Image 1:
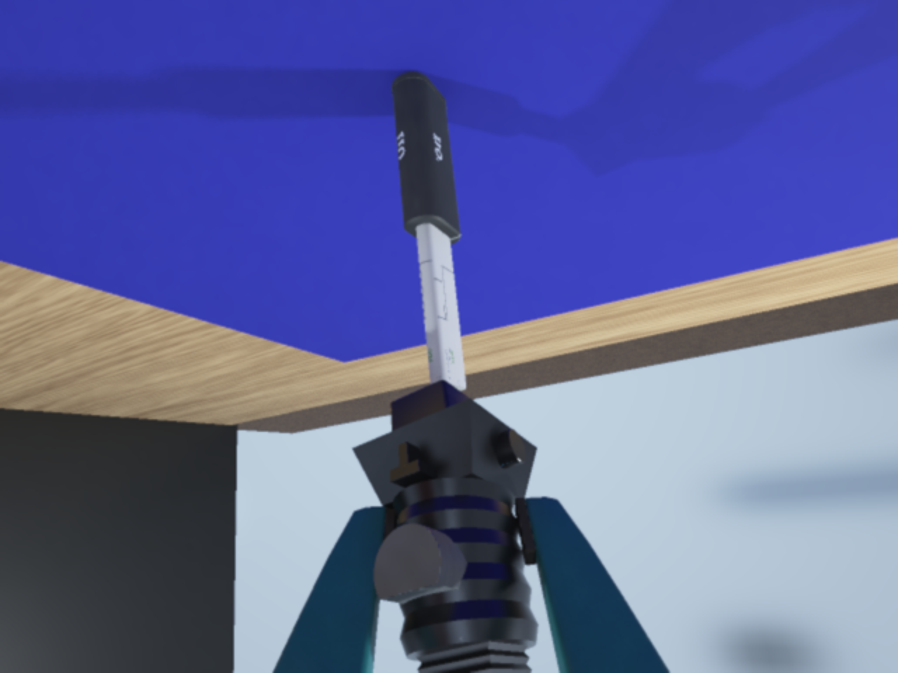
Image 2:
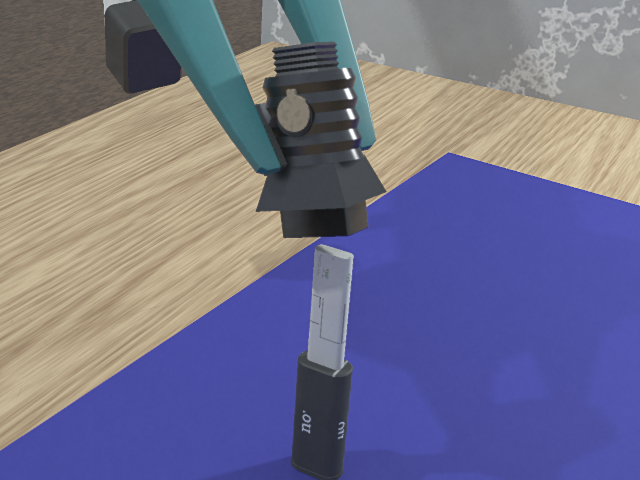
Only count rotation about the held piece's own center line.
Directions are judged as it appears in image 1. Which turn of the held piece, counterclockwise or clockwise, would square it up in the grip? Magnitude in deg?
clockwise, 31°
